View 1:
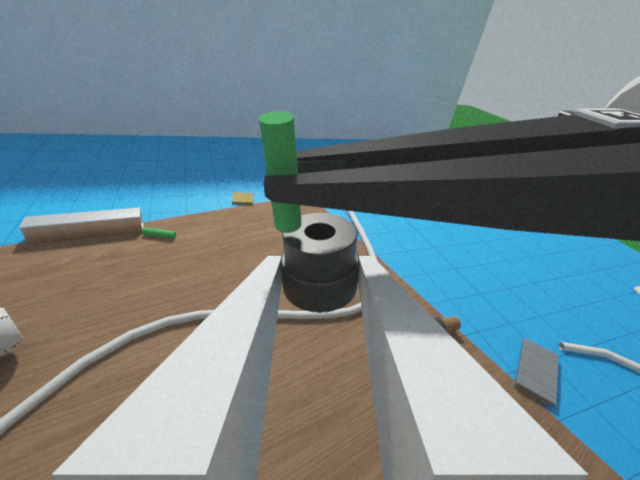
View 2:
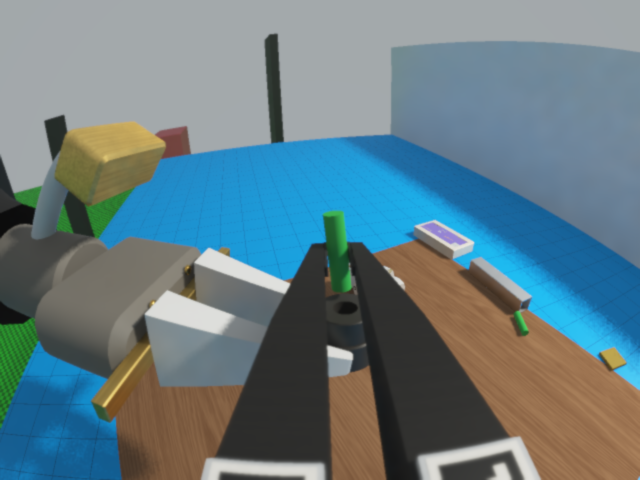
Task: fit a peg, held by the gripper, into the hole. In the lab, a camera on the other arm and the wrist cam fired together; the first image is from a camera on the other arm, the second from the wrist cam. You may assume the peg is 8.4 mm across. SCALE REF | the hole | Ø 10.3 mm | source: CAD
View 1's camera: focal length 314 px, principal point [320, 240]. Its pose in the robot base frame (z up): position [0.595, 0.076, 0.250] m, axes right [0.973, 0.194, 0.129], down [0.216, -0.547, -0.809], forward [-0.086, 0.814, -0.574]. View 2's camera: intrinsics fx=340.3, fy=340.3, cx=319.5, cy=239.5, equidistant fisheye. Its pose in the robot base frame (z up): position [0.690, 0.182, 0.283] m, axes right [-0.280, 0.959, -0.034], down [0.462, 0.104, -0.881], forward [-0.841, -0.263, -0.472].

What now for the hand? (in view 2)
Tilt the peg's back end 6° to the right, pivoting on its leading end. Shift the peg 2 mm to the right and 10 mm nearer to the camera. Then push it straight in.
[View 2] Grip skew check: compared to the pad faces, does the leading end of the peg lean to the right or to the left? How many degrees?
right, 6°
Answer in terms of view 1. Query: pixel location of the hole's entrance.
[319, 231]
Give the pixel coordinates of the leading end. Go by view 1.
[288, 224]
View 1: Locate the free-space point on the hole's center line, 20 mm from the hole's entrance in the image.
[319, 172]
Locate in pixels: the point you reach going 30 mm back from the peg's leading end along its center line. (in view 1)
[277, 129]
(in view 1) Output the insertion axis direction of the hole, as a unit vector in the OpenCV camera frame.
[0.00, 0.81, 0.58]
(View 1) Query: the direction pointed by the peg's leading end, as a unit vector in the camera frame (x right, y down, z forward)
[0.02, 0.75, 0.66]
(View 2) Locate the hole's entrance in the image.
[345, 307]
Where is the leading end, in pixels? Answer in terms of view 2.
[341, 287]
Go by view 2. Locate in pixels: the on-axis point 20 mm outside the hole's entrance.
[345, 262]
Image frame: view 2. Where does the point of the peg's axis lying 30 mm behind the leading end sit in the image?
[333, 220]
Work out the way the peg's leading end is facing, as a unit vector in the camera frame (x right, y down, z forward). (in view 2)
[0.12, 0.94, 0.32]
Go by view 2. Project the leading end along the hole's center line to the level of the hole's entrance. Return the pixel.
[341, 295]
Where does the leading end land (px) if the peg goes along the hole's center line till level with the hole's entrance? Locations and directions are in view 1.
[289, 234]
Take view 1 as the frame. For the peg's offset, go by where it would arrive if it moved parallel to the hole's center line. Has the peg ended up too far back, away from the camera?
No
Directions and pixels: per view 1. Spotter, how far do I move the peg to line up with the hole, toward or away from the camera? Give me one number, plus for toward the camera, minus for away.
-1 mm
